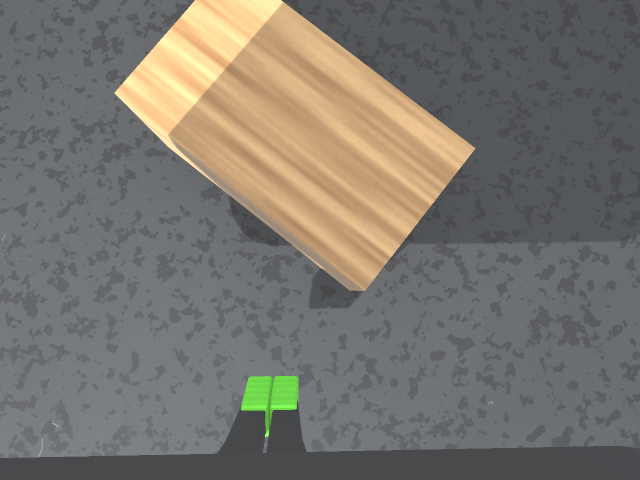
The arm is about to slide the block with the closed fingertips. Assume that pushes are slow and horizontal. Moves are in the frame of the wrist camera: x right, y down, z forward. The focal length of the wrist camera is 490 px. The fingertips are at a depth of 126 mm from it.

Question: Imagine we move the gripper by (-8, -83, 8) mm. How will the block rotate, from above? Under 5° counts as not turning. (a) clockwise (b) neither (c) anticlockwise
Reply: a

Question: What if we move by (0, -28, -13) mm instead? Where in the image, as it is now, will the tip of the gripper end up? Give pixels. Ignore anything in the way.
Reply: (268, 286)

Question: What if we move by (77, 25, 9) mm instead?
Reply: (556, 471)

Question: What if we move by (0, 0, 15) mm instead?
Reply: (278, 373)

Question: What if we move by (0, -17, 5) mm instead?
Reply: (275, 319)
